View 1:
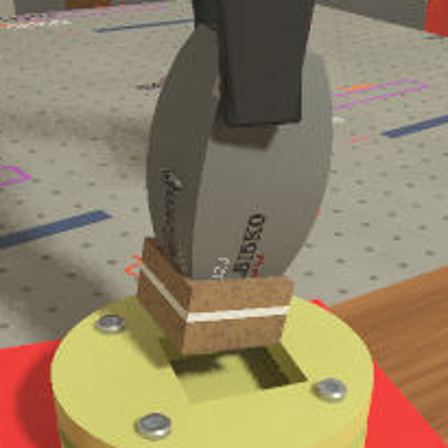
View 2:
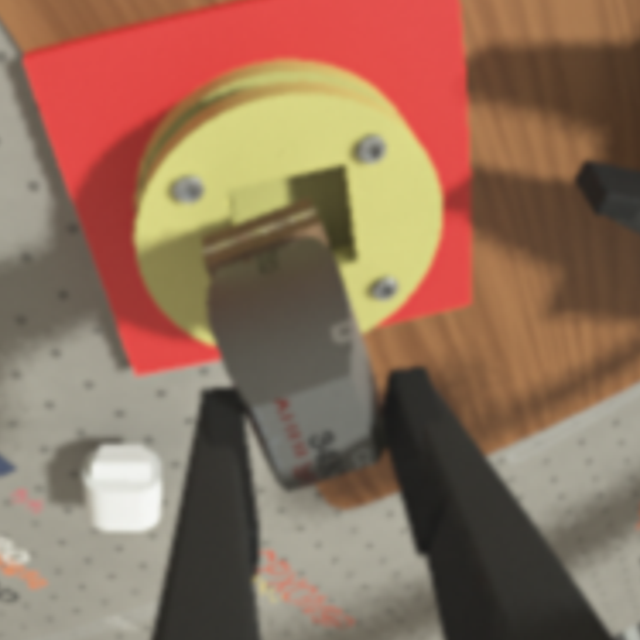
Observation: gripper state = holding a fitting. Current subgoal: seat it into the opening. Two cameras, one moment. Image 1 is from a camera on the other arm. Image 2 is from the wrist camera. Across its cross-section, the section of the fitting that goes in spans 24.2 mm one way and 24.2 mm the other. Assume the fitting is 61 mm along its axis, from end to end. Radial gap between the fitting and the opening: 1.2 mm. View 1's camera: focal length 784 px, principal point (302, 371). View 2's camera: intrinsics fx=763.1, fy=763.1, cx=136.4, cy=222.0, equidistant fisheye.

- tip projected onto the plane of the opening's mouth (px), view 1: (207, 346)
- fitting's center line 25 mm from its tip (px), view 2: (288, 319)
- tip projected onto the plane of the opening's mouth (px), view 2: (269, 246)
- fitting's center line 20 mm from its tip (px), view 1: (222, 241)
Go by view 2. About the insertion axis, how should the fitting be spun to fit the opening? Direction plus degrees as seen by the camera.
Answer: CW 9°
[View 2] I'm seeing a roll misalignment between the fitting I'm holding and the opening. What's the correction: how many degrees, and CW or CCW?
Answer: 9° CW
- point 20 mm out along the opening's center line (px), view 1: (232, 280)
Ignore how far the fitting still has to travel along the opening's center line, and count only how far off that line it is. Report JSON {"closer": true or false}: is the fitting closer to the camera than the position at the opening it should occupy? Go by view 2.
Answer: {"closer": false}
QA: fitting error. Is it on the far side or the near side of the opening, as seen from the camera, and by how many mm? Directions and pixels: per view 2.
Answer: Far side, 3 mm
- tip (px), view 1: (206, 323)
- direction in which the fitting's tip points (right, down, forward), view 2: [0.04, -0.38, 0.92]
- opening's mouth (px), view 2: (295, 227)
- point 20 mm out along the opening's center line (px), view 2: (311, 281)
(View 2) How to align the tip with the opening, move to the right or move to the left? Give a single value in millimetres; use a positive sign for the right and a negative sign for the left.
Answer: +7
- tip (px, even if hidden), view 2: (273, 262)
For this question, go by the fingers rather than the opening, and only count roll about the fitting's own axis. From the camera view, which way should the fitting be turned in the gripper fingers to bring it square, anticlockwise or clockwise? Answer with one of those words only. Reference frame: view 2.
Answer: clockwise
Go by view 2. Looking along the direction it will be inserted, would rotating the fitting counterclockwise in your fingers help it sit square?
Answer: No
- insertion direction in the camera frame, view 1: [-0.06, 0.82, 0.57]
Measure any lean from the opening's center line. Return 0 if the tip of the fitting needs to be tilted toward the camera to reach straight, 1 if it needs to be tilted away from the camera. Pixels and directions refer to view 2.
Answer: 0
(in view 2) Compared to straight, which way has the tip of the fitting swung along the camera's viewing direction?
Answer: Away from the camera
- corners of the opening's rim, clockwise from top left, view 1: (157, 338), (264, 320), (308, 381), (190, 404)
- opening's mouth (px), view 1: (230, 359)
